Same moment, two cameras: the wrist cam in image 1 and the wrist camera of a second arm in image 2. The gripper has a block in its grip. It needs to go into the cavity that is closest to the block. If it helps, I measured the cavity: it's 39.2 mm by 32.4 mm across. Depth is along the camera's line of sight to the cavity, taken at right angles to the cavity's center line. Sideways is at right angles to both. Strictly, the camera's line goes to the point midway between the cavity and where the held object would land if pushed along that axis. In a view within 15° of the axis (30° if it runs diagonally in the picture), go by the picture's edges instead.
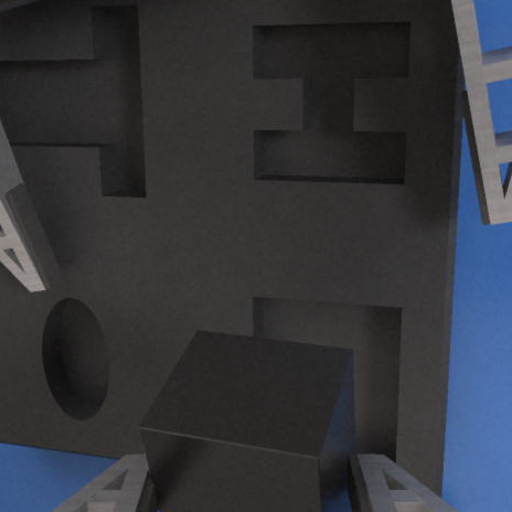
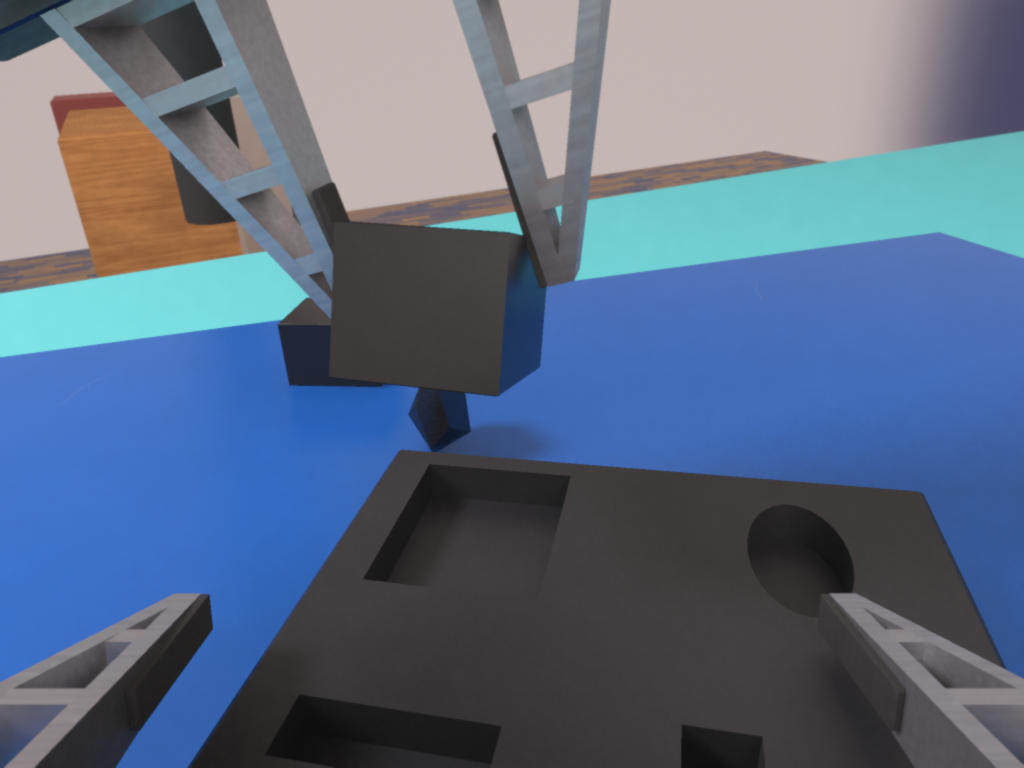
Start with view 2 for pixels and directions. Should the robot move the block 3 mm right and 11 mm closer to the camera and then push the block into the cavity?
No. That move goes the wrong way. Tilt the block's tail end 8.1 degrees left and 16.1 degrees closer to the camera, pivoting on its leading end. Move the block 3 mm right and 11 mm farther from the camera. Then push it straight in.
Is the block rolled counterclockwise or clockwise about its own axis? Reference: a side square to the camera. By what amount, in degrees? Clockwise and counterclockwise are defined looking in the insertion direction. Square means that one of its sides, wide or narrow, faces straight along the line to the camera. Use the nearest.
Clockwise, 17.0 degrees
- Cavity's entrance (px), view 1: (324, 386)
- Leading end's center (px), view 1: (280, 414)
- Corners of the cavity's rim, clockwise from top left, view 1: (252, 296), (402, 307), (395, 476), (254, 457)
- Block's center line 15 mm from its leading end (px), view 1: (253, 483)
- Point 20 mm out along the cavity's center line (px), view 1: (305, 427)
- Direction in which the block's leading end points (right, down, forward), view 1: [0.30, -0.51, 0.81]
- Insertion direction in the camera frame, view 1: [0.27, -0.22, 0.94]
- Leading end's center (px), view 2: (445, 372)
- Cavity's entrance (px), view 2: (476, 522)
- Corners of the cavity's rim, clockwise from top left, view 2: (429, 464), (570, 475), (538, 600), (362, 579)
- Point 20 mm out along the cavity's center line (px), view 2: (469, 436)
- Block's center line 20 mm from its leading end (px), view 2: (453, 248)
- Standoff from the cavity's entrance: 39 mm
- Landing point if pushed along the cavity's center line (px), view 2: (462, 561)
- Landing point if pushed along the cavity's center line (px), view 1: (322, 336)
